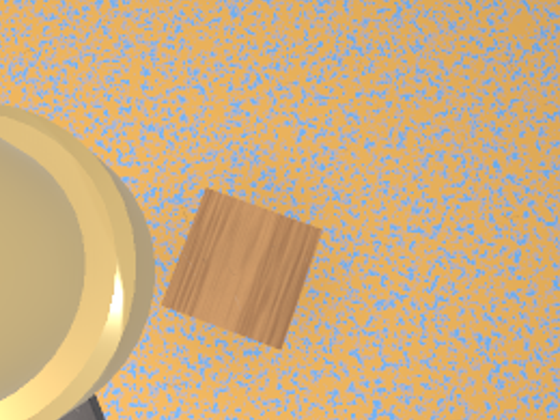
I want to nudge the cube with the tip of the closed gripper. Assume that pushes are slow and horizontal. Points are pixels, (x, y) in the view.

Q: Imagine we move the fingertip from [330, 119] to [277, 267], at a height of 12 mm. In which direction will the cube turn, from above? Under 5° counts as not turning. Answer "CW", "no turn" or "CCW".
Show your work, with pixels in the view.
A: In the view, it goes mostly down.
The center of mass is at [243, 269].
The push's line passes right of the center of mass.
Pushing down, right of the center of mass, turns it clockwise.
Answer: CW
